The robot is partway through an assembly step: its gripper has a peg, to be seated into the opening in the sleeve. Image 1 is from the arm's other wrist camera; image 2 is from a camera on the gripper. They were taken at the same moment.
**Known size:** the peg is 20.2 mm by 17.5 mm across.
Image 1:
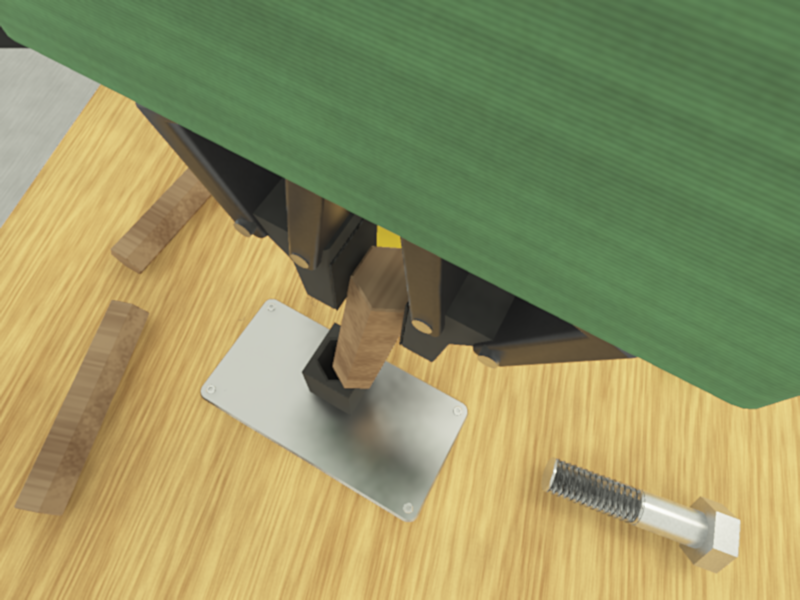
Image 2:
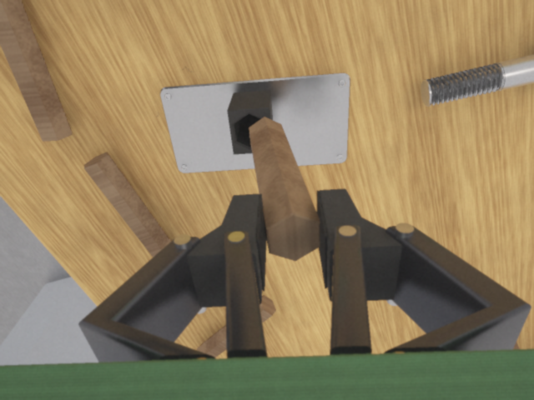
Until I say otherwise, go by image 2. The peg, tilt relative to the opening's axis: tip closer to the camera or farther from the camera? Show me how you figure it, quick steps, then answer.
Tip at (265, 134)
50 mm back along its center line: (277, 176)
If it were straight, that would be at (263, 178)
The difference has a component of 3.3 px closer to the camera
At about 2.05 px/mm, that's 3.3 / 2.05 = 1.6 mm
Its back end leans asin(1.6 / 50) = 2° that way, so its tip points farther from the camera
So: Farther
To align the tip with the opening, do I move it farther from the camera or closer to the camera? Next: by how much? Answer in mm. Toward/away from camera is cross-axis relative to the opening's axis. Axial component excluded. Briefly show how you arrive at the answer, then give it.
Image 2: tip at (265, 134), opening at (250, 132)
Image 1: tip at (357, 367), opening at (341, 359)
Let g be the gap along the axis, d the offset away from image 2's camera, and s the offset to the right in image 2
s ≈ 8.3 mm
In image 2 it looks -0.2 mm out along the axis: 0.38 g + 0.92 d - 0.05 s = -0.2
In image 1 it looks -4.6 mm out along the axis: 0.31 g - 0.59 d - 0.75 s = -4.6
Solving: g = 3.2 mm, d = -1.1 mm
So: 1.1 mm farther
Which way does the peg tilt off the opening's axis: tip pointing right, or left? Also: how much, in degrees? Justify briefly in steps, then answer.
Tip at (265, 134)
50 mm back along its center line: (277, 176)
If it were straight, that would be at (263, 178)
The difference has a component of 14.0 px right
At about 2.33 px/mm, that's 14.0 / 2.33 = 6.0 mm
Its back end leans asin(6.0 / 50) = 7° that way, so its tip points left
So: 7° left
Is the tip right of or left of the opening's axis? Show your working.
Tip at (265, 134), opening at (250, 132)
Gap along the axis ≈ 3.1 mm
Pushed straight in, it lands at (266, 132)
Its miss has a component of 15.0 px right
Scale that way ≈ 1.81 px/mm
Offset = 15.0 / 1.81 = 8.3 mm
So: Right
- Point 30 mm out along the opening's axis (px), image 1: (337, 334)
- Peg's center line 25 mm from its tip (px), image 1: (363, 351)
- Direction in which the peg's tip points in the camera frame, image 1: [-0.17, 0.36, 0.92]
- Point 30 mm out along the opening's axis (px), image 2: (247, 155)
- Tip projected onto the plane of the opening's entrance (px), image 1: (357, 369)
